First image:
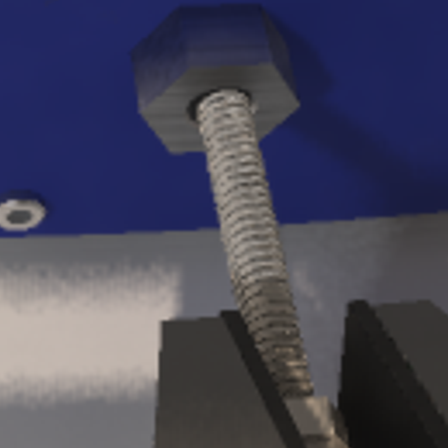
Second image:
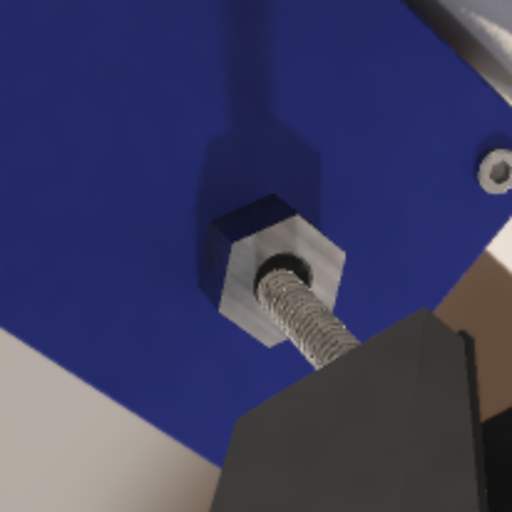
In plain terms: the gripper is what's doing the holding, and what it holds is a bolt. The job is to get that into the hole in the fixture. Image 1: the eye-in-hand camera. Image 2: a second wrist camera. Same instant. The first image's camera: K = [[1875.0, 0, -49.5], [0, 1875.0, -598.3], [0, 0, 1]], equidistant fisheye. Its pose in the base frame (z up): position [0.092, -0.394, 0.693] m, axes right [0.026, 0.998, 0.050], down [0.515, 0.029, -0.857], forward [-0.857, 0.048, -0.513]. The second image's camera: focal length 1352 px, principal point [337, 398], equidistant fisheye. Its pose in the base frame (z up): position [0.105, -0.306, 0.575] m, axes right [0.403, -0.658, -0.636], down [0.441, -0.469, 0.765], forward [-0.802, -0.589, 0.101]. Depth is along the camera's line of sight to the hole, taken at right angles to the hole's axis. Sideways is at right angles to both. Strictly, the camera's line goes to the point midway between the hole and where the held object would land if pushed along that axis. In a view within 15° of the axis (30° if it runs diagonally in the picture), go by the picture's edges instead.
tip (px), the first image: [223, 105]
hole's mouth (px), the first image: [220, 109]
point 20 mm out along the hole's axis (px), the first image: [264, 337]
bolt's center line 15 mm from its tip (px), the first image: [258, 271]
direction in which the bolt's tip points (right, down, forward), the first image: [-0.06, -0.50, 0.86]
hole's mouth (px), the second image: [283, 282]
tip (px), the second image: [278, 289]
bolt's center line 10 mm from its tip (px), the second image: [320, 336]
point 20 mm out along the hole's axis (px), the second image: [379, 380]
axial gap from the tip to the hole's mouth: 0 mm
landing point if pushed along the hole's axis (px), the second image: [277, 288]
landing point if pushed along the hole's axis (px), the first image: [222, 103]
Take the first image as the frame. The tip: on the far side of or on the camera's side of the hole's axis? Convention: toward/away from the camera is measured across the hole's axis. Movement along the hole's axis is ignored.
camera's side
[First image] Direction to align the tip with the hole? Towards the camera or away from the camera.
away
